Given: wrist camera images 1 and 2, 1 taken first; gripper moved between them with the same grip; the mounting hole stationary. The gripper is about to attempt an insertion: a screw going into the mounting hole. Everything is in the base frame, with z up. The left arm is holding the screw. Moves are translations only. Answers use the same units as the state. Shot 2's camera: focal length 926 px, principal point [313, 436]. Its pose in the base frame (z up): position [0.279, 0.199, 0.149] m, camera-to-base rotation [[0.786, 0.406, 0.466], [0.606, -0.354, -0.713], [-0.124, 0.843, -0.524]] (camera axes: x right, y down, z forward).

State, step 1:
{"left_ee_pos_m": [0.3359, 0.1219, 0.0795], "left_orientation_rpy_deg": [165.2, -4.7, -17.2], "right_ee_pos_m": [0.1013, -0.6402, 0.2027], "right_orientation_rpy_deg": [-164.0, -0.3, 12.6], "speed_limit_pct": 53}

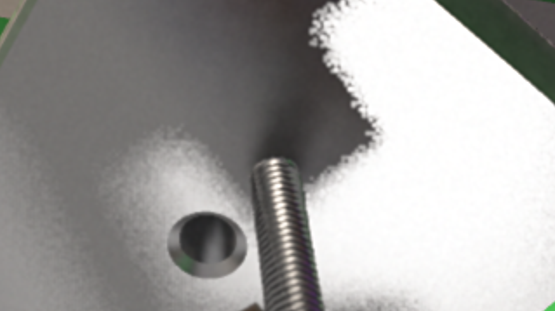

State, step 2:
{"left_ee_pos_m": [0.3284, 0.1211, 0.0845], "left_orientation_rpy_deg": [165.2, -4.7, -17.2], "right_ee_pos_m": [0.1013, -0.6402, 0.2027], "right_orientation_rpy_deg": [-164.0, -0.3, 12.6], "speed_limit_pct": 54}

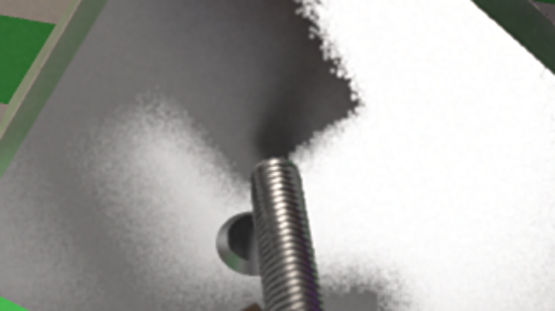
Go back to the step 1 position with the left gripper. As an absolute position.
[0.3359, 0.1219, 0.0795]

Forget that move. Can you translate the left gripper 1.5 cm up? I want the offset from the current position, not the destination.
[0.0000, 0.0000, 0.0150]
